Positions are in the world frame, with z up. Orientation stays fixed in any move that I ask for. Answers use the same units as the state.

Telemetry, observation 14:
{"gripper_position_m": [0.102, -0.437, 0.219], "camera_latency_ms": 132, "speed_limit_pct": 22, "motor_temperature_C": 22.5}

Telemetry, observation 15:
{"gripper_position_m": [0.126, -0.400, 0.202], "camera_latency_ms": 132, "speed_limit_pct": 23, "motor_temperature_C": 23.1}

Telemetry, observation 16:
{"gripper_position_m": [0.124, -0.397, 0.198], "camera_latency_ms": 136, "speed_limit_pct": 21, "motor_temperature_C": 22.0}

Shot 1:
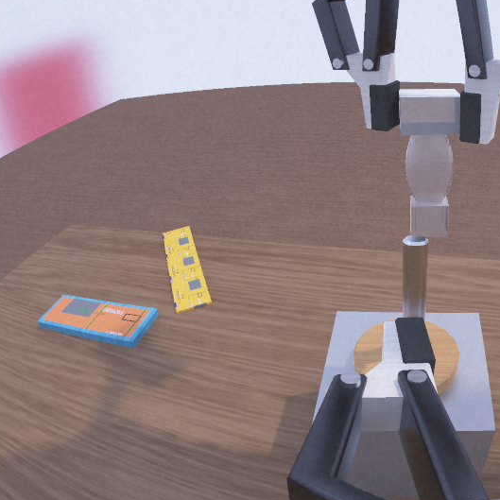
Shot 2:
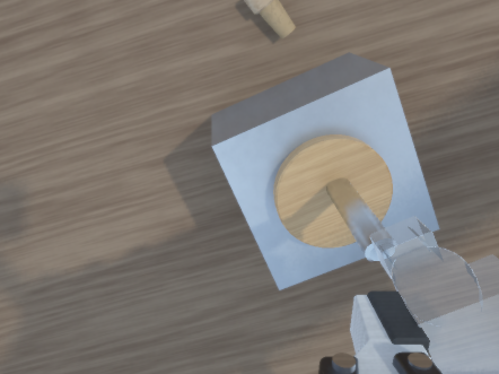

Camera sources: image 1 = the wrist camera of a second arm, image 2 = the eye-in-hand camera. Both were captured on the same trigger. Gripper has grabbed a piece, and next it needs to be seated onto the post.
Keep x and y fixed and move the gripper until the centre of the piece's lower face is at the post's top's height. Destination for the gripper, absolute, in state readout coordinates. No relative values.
[0.124, -0.397, 0.196]
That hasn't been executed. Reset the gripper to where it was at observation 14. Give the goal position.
[0.102, -0.437, 0.219]
